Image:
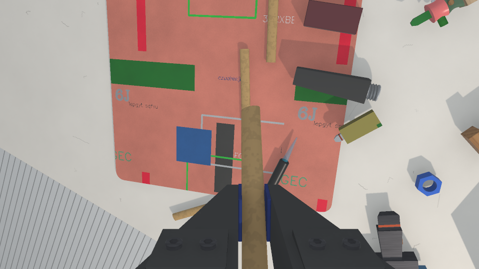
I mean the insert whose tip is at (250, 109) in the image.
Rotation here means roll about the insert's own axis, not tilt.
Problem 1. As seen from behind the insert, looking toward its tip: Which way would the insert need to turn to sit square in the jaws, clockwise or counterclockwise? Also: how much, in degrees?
Clockwise, 21.0°

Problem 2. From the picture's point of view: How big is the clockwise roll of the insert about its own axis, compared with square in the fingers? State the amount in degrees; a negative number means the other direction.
-21.0
